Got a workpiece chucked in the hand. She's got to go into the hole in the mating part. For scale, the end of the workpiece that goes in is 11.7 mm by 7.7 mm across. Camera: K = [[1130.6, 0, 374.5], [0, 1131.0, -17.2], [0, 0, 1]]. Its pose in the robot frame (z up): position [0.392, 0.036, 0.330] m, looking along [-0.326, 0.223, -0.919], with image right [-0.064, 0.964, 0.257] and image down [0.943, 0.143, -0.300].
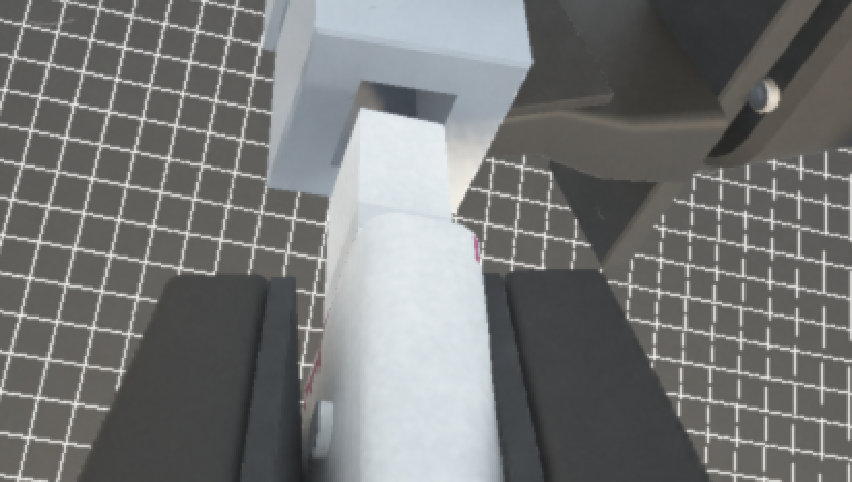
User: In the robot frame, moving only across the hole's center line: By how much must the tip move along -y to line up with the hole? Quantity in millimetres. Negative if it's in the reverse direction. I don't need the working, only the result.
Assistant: -1.5
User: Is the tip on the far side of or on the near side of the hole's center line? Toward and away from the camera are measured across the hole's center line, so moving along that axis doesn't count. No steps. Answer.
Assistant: near side
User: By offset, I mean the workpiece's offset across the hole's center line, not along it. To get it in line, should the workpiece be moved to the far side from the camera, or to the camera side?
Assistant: To the far side from the camera, 3.0 mm.
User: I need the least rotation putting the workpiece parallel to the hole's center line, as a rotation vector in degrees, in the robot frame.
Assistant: [-1, 11, 3]
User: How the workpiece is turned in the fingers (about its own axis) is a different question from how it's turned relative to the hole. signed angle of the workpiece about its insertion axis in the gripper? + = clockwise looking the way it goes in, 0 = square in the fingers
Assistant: +16°
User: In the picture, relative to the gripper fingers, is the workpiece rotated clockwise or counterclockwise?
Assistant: It's rotated clockwise.
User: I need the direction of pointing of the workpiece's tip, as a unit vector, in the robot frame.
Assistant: [-0.78, 0.11, -0.61]
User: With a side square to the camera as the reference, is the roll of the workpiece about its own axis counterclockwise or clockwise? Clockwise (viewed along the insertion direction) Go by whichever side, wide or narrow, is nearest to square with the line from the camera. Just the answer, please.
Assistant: clockwise
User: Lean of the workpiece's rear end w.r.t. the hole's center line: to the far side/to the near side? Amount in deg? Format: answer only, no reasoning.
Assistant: near side, 11°
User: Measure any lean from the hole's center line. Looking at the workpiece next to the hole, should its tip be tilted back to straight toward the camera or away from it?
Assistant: Its tip should be tilted back toward the camera.
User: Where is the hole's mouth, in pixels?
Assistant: [391, 131]
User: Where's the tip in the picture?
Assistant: [384, 161]
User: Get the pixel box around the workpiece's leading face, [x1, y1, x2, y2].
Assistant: [331, 107, 440, 212]
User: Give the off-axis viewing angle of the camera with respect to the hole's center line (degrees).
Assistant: 51°
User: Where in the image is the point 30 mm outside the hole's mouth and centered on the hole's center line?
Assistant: [399, 435]
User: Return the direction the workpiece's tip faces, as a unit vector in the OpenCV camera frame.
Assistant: [0.00, -0.54, 0.84]
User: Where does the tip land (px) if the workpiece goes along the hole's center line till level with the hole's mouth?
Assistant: [383, 112]
